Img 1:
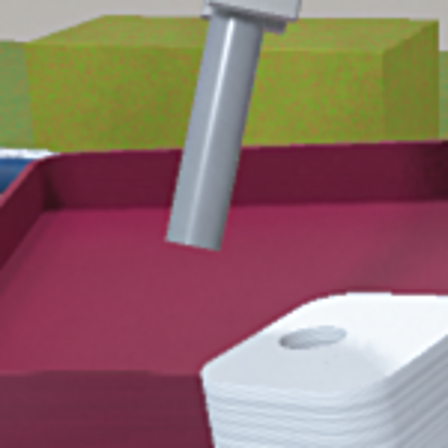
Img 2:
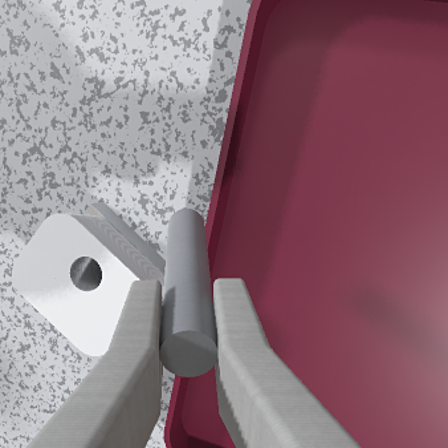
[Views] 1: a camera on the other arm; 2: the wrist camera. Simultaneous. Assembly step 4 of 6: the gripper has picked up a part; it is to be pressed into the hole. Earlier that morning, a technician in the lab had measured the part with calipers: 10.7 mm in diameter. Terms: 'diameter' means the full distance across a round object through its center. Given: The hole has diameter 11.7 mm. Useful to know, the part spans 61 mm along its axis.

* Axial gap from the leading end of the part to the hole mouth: 11 mm
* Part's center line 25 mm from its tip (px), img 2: (187, 265)
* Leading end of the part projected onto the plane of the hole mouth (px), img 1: (202, 298)
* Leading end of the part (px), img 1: (192, 245)
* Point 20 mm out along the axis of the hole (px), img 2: (58, 280)
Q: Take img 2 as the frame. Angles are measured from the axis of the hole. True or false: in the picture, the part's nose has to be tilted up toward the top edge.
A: False
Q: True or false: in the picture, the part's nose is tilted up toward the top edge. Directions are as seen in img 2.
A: True
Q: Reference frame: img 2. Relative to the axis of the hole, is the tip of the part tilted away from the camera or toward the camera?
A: Away
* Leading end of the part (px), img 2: (186, 226)
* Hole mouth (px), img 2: (85, 274)
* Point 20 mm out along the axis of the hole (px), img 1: (294, 223)
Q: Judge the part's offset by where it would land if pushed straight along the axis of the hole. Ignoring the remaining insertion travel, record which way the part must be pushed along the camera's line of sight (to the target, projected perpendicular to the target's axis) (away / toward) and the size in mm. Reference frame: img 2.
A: Away, 39 mm
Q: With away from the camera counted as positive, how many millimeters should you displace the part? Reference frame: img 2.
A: 39 mm
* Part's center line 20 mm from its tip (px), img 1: (213, 143)
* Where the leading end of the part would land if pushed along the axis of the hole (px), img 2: (193, 226)
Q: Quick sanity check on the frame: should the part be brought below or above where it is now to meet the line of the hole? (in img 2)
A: Below
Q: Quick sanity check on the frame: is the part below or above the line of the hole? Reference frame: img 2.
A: Above
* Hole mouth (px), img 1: (312, 337)
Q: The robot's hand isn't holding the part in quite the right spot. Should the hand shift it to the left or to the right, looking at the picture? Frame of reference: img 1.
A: It should shift it to the right.
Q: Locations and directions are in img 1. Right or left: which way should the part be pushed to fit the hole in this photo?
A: It should be pushed to the right.
